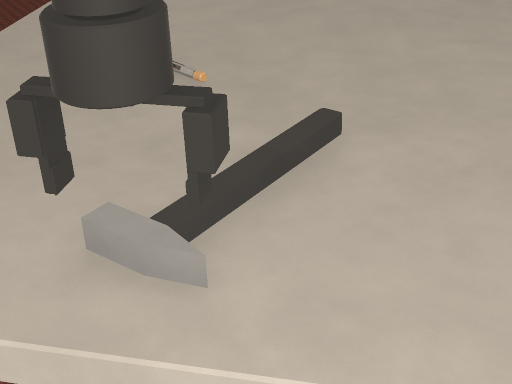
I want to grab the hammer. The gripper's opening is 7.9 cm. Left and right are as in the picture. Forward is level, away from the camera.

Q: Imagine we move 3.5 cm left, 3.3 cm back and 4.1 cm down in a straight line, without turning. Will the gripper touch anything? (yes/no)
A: yes
